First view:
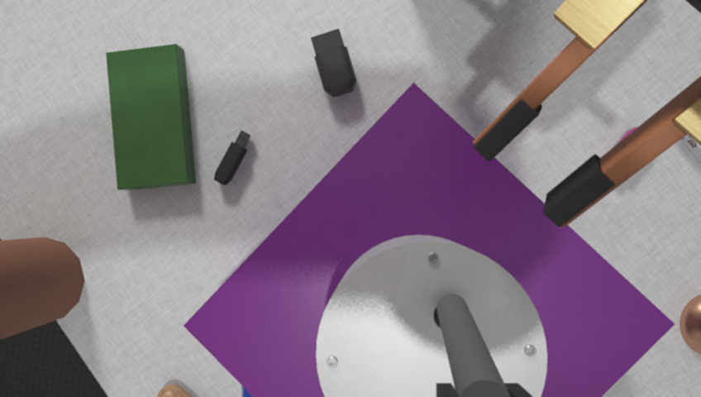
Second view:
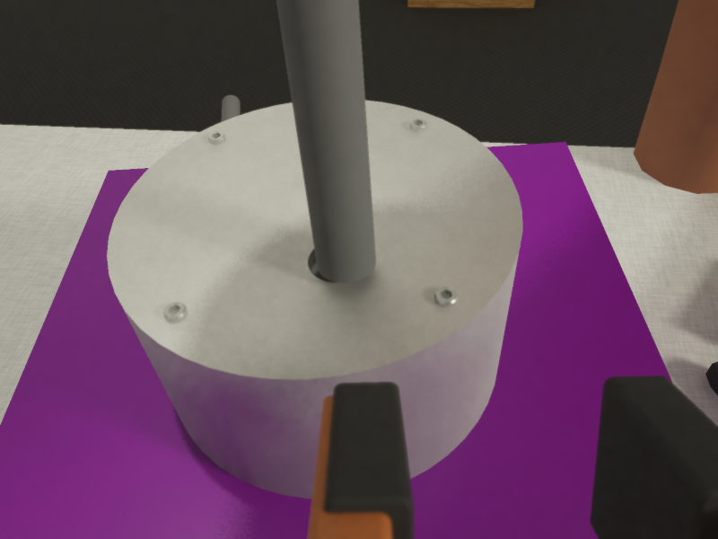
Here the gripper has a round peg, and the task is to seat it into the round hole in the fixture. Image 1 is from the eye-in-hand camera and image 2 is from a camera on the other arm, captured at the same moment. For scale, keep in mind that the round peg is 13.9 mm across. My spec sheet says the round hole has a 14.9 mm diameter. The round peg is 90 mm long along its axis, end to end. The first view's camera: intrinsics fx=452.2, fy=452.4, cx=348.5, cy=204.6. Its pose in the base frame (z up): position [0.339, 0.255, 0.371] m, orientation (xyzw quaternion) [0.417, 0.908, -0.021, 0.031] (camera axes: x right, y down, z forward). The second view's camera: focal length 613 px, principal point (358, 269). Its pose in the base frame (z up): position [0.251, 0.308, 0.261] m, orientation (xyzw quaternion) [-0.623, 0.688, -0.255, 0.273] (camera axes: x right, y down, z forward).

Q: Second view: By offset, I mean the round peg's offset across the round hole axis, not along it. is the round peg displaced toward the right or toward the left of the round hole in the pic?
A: toward the right

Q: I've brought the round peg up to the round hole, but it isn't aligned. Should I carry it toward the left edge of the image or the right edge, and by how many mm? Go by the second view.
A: The left edge, 1.9 mm

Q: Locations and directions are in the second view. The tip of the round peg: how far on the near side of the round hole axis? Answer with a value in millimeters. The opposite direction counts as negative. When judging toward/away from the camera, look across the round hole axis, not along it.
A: +3.6

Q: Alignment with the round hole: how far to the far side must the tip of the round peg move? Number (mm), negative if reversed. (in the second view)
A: +3.6

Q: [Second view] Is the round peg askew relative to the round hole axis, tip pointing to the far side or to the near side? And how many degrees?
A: near side, 5 degrees

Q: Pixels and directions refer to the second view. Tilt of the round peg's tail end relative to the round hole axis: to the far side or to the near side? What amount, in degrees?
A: far side, 5 degrees
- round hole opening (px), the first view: (449, 316)
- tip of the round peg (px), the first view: (452, 308)
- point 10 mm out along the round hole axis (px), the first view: (452, 321)
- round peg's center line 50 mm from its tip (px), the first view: (466, 348)
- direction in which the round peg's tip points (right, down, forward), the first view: [0.13, -0.06, 0.99]
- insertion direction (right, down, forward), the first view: [0.07, 0.01, 1.00]
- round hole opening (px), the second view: (338, 259)
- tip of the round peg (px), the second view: (346, 262)
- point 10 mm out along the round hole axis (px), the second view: (334, 229)
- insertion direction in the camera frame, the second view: [0.06, 0.69, 0.72]
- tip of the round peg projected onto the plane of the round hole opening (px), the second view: (347, 269)
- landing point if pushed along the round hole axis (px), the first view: (451, 307)
